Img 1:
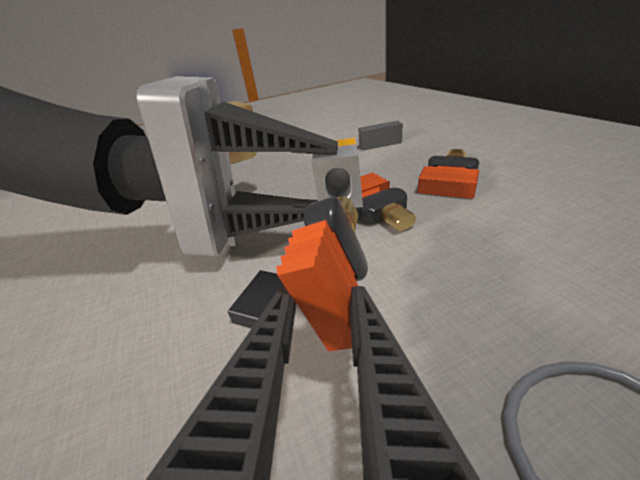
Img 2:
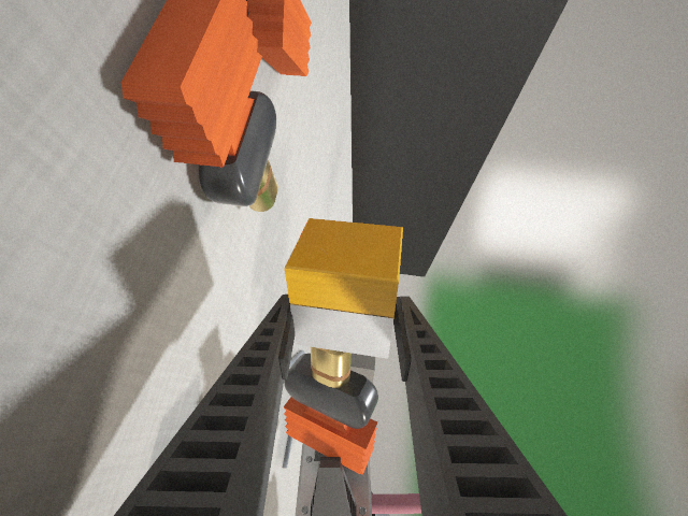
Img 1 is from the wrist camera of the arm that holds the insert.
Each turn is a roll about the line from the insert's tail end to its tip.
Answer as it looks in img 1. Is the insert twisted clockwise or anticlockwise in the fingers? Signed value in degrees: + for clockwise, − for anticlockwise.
-26

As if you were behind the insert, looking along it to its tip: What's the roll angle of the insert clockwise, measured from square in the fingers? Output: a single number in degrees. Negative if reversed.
-26

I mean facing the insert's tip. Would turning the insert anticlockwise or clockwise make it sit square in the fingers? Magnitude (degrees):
26 deg anticlockwise

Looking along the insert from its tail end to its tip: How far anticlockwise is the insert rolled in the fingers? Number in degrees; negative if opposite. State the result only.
26
